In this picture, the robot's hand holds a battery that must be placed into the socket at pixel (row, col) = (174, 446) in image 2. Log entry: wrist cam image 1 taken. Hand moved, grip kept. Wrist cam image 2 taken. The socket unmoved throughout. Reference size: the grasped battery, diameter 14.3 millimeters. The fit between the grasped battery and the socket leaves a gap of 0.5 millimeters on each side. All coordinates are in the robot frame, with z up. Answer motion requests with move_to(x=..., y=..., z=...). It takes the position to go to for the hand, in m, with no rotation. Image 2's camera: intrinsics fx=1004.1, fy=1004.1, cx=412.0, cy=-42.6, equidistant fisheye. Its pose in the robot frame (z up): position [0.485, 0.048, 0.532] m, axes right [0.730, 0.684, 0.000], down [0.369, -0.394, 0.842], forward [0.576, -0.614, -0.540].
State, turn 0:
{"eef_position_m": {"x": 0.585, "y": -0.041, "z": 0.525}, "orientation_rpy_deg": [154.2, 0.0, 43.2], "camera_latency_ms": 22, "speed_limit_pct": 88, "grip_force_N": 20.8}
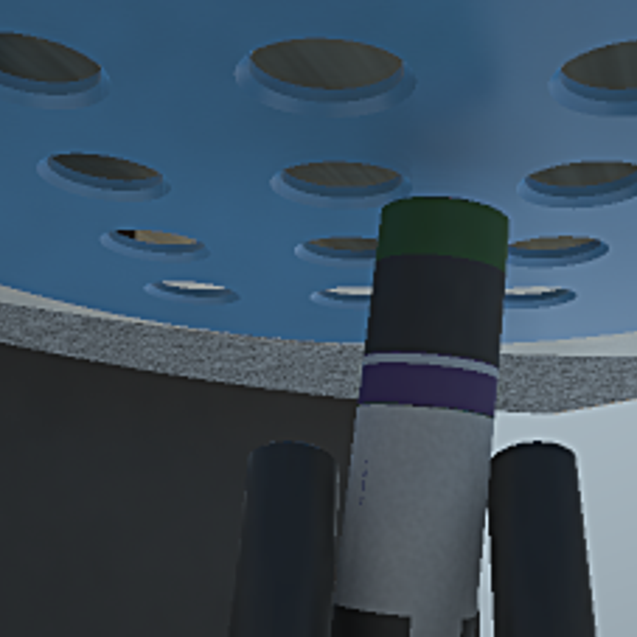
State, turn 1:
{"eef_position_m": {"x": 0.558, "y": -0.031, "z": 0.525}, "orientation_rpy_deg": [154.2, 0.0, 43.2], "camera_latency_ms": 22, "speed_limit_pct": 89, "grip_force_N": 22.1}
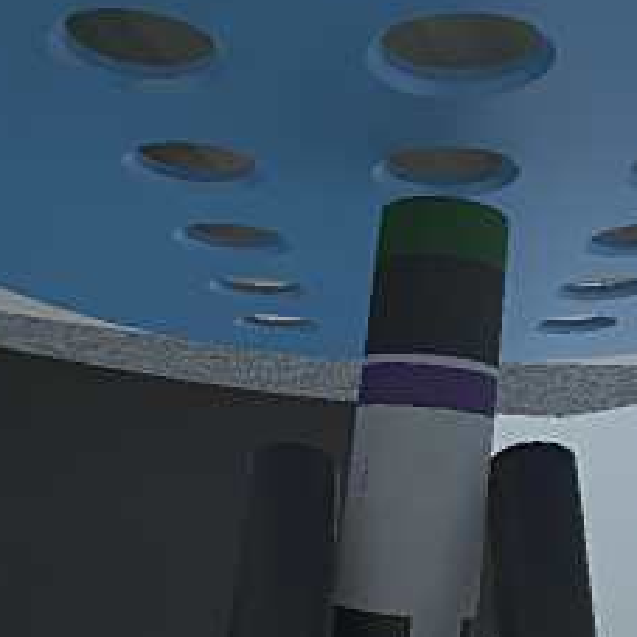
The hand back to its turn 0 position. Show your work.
Now at {"x": 0.558, "y": -0.031, "z": 0.525}
Move by {"x": 0.027, "y": -0.010, "z": 0.000}
x: 0.558 + 0.027 = 0.585
y: -0.031 - 0.010 = -0.041
z: 0.525 + 0.000 = 0.525
=> move_to(x=0.585, y=-0.041, z=0.525)
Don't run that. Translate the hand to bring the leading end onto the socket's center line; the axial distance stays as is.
move_to(x=0.563, y=-0.035, z=0.525)
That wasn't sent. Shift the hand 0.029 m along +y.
move_to(x=0.558, y=-0.002, z=0.525)
